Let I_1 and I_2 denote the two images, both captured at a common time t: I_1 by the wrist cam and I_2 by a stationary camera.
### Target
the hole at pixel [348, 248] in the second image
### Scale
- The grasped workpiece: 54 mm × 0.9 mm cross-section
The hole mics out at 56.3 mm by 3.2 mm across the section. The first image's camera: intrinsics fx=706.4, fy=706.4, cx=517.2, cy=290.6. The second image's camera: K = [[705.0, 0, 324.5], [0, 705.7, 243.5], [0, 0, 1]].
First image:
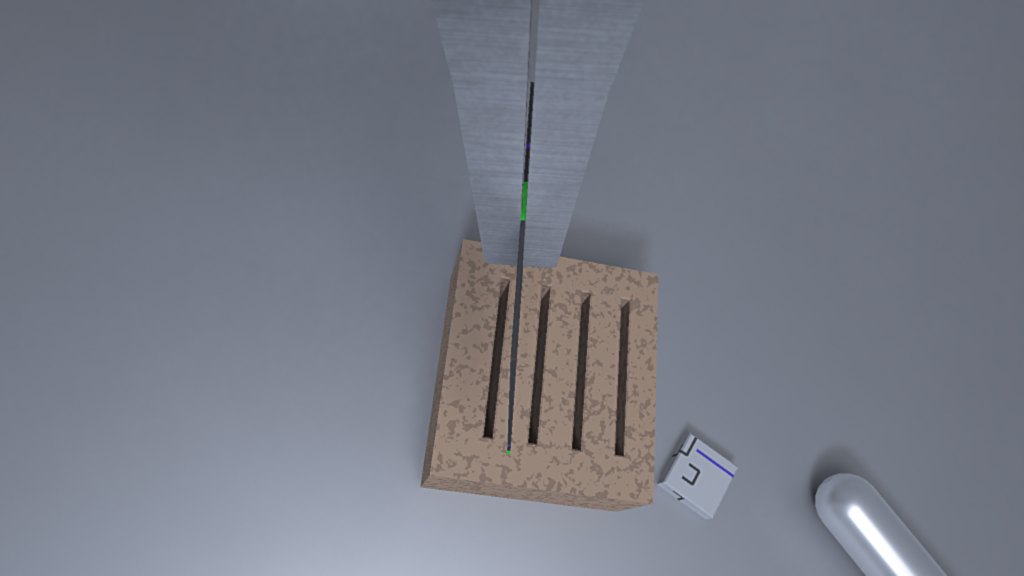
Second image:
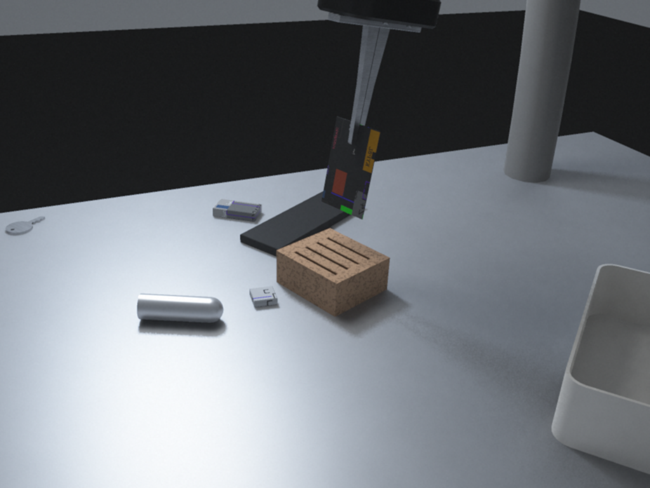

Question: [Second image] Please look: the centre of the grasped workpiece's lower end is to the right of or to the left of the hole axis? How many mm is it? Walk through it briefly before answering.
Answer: Tip at (341, 210), hole at (348, 248)
Gap along the axis ≈ 36.7 mm
Pushed straight in, it lands at (339, 243)
Its miss has a component of 8.6 px to the left
Scale that way ≈ 1.01 px/mm
Offset = 8.6 / 1.01 = 8.5 mm
Final answer: 8.5 mm left
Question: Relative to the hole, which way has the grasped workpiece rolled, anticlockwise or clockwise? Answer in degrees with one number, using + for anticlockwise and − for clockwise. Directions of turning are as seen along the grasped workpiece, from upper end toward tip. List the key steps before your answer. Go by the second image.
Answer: Across its tip, its midline runs from (322, 201) to (361, 219)
Matched to the hole, that would run from (323, 201) to (360, 219)
So it's rolled about 2° anticlockwise
Final answer: 2
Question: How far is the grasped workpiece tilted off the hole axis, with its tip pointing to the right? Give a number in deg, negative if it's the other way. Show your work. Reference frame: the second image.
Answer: Tip at (341, 210)
50 mm back along its center line: (351, 160)
If it were straight, that would be at (344, 162)
The difference has a component of 6.9 px to the right
At about 1.06 px/mm, that's 6.9 / 1.06 = 6.5 mm
Its upper end leans asin(6.5 / 50) = 7° that way, so its tip points to the left
Final answer: -7
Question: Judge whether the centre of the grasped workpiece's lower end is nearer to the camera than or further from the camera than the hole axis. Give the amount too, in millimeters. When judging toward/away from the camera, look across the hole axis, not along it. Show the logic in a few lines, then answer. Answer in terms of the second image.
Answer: The second image: tip at (341, 210), hole at (348, 248)
The first image: tip at (515, 358), hole at (497, 353)
Let g be the gap along the axis, d the offset away from the second image's camera, and s the offset to the right in the second image
s ≈ -8.6 mm
In the second image it looks 36.2 mm out along the axis: 0.88 g + 0.47 d = 36.2
In the first image it looks 1.8 mm out along the axis: 0.33 g - 0.88 d + 0.35 s = 1.8
Solving: g = 36.7 mm, d = 8.3 mm
Final answer: 8.3 mm further
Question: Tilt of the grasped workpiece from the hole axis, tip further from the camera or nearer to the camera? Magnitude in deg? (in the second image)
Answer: 8° nearer
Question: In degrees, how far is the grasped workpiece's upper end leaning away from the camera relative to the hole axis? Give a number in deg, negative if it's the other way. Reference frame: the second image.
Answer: 8
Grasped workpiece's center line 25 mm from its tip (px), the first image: (517, 328)
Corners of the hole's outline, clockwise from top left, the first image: (501, 277), (510, 278), (493, 437), (483, 436)
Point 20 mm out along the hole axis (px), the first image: (509, 336)
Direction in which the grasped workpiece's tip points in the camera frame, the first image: [-0.02, 0.39, 0.92]
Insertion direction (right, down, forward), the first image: [-0.21, 0.36, 0.91]
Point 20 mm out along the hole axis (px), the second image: (349, 229)
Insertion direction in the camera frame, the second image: [-0.04, 0.88, 0.47]
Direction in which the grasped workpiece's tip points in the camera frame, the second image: [-0.17, 0.92, 0.34]
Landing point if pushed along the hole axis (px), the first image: (492, 388)
